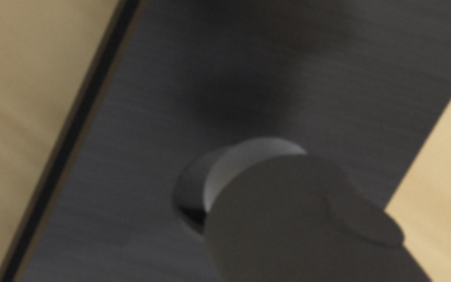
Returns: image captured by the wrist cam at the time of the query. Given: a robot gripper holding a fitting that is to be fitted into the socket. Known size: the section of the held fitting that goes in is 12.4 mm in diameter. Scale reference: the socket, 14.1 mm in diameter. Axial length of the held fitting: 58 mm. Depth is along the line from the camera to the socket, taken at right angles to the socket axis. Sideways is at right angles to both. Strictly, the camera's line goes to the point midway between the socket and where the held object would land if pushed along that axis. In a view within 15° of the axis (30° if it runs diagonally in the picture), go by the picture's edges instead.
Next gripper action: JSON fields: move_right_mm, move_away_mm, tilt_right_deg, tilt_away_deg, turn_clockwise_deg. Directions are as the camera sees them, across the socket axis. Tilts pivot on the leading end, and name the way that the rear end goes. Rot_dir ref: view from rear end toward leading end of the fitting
{"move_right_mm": -2.5, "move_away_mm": 7.3, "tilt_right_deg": -9, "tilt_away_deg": 1, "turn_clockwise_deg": 0}
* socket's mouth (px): [237, 197]
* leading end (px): [257, 184]
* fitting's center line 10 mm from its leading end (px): [300, 250]
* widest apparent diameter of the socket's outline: 124 px
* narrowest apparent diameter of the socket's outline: 96 px
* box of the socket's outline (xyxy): [176, 148, 300, 245]
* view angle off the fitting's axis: 43.8 degrees
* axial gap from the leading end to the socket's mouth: 6.6 mm
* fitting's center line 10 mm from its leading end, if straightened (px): [286, 256]
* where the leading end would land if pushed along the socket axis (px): [241, 143]
